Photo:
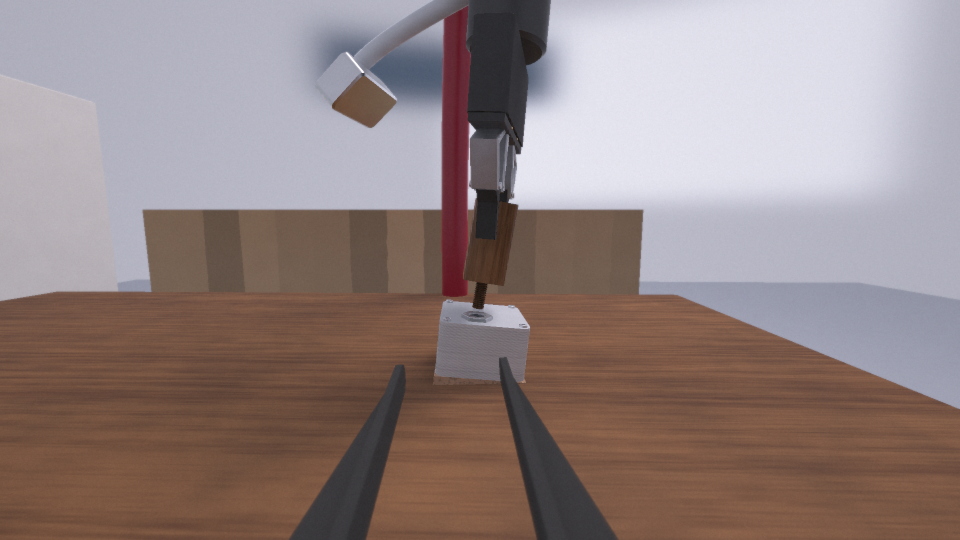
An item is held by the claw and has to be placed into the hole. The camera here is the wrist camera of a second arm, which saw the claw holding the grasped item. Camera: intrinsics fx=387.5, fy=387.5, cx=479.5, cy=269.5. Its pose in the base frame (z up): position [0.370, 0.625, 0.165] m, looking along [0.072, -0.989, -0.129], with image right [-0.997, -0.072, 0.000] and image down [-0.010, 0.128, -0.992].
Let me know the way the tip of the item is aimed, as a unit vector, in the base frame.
[0.17, -0.02, -0.99]

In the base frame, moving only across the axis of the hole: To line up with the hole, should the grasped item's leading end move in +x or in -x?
-x

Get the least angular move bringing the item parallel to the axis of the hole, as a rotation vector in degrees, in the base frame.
[2, 4, 0]

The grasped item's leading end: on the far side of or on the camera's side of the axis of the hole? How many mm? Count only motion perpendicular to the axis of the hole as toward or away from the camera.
Can't tell exactly from this view: somewhere between 10.0 mm to the far side and 24.0 mm to the far side. I'd look again from closer, or from another side.

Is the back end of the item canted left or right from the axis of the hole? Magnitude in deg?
Right, 4°

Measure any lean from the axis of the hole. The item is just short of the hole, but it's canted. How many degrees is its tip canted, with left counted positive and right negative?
+4°

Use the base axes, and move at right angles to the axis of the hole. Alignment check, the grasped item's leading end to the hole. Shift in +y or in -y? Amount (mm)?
Can't tell exactly from this view: probably between 19.0 mm +y and 32.0 mm +y. A closer look or another angle would help.

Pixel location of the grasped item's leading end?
(477, 307)

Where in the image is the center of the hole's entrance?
(477, 314)

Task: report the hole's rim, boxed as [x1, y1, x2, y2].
[469, 312, 484, 316]

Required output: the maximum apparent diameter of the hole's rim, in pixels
15 px

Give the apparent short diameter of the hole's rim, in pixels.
4 px

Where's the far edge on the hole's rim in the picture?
(477, 312)

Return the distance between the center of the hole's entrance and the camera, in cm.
29.3 cm

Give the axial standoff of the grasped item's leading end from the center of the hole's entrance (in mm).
0.5 mm

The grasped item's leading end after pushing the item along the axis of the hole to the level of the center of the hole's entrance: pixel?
(477, 308)

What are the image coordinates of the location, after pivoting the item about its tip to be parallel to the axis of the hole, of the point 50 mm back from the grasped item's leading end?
(484, 246)
